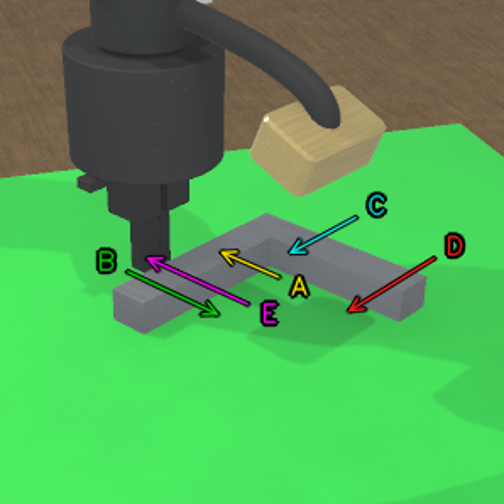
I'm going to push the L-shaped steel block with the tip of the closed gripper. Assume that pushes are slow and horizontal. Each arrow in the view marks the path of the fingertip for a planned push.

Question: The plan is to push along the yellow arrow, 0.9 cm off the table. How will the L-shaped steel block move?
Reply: It slides along with almost no turn.
